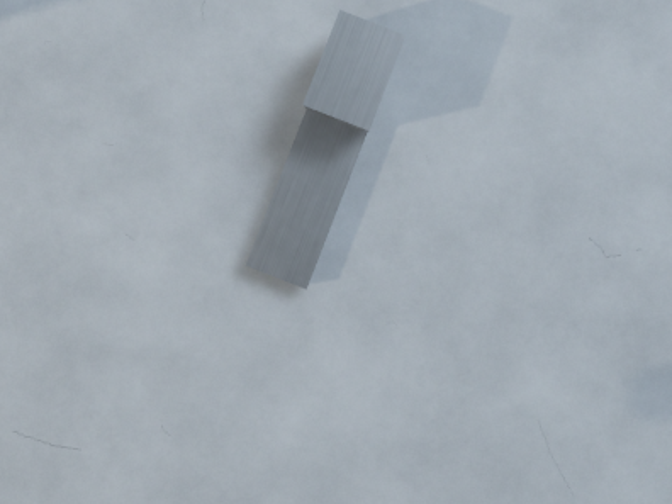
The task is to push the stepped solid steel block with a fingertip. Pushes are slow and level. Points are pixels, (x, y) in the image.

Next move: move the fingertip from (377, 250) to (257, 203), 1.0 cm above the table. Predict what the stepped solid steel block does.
It slides, and turns clockwise by about 35° (seen from above).
